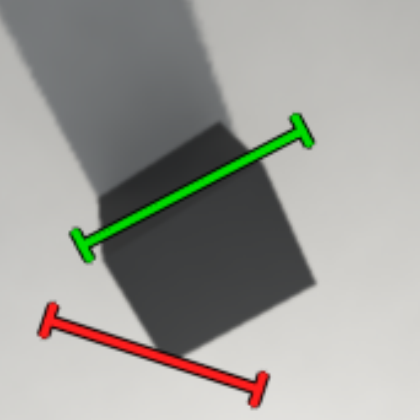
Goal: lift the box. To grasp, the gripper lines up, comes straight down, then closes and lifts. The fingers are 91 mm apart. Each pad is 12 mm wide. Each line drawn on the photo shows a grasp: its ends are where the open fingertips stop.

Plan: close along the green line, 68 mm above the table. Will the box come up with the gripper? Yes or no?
Yes
